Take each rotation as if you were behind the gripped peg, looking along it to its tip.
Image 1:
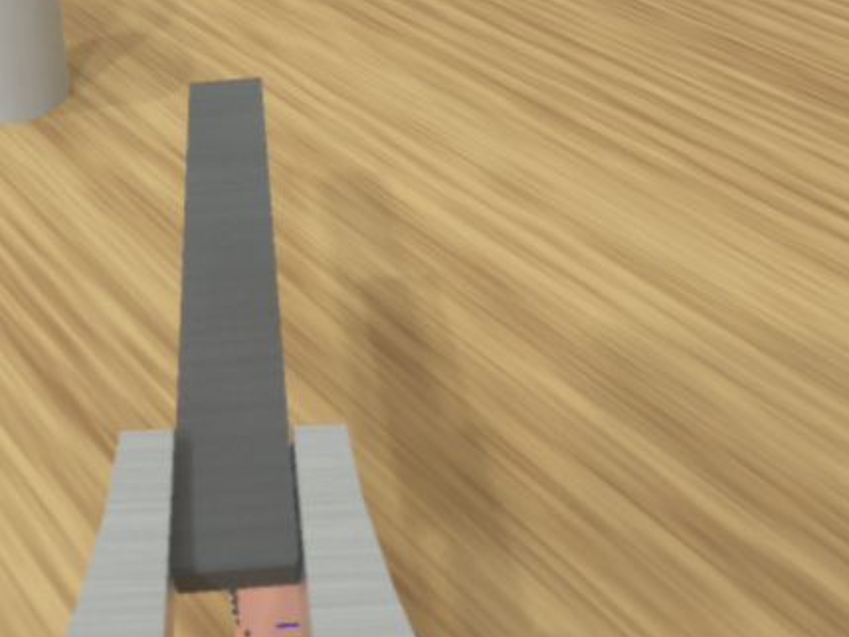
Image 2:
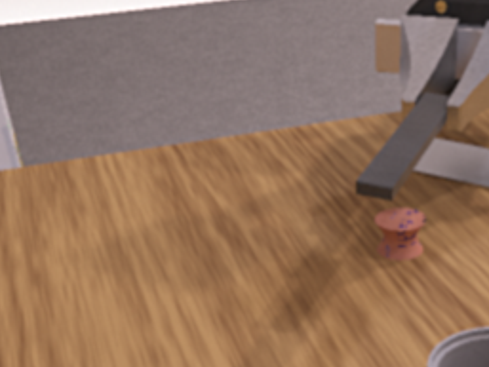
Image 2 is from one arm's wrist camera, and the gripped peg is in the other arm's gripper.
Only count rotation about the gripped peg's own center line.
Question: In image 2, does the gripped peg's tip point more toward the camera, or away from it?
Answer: toward
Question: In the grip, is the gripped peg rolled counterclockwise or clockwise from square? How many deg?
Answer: 4 degrees counterclockwise
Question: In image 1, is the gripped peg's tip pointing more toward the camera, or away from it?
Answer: away
